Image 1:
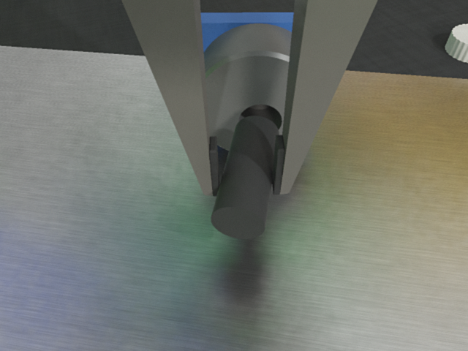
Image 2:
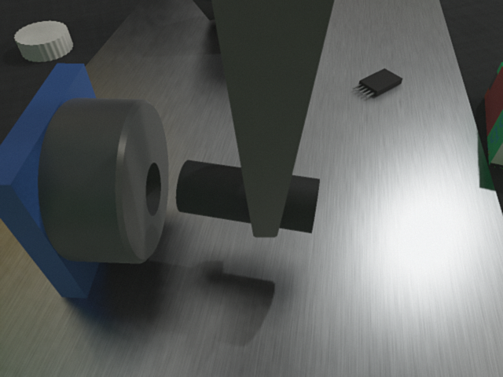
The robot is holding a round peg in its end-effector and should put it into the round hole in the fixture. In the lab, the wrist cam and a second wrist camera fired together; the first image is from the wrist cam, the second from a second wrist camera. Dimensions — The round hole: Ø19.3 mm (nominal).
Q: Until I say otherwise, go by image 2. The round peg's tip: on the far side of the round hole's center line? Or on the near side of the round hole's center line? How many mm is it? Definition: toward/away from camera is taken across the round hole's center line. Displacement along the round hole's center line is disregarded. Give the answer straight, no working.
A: near side, 4.2 mm
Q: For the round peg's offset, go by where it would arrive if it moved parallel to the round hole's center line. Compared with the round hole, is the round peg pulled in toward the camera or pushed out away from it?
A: Pulled in
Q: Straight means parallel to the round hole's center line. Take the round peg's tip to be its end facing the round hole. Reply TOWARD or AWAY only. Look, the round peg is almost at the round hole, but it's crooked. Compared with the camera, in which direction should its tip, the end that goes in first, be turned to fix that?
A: TOWARD
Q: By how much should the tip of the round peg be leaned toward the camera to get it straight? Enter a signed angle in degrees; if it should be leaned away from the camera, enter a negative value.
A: 5°
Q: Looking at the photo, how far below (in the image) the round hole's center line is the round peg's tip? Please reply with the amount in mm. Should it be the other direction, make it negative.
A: -1.4
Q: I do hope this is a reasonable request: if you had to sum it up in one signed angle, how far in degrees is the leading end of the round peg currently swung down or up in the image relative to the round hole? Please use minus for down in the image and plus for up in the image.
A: +7°
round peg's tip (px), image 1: (256, 133)
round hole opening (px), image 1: (260, 121)
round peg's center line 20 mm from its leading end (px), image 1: (249, 168)
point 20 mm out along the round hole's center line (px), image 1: (261, 153)
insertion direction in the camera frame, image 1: [0.03, -0.74, 0.67]
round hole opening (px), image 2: (153, 189)
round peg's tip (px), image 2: (185, 186)
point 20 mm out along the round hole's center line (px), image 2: (209, 190)
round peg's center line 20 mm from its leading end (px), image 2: (241, 194)
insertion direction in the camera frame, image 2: [-1.00, -0.03, 0.04]
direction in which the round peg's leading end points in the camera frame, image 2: [-0.98, -0.15, 0.13]
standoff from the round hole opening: 12.2 mm
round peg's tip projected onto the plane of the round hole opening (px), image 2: (150, 185)
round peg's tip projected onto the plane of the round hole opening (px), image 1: (256, 114)
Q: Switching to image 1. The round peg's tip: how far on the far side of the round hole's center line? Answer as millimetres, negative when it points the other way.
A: -4.2
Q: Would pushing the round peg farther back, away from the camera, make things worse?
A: No
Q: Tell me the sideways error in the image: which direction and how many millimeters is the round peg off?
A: Left, 1.5 mm
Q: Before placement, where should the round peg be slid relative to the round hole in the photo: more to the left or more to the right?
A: It should be slid more to the right.
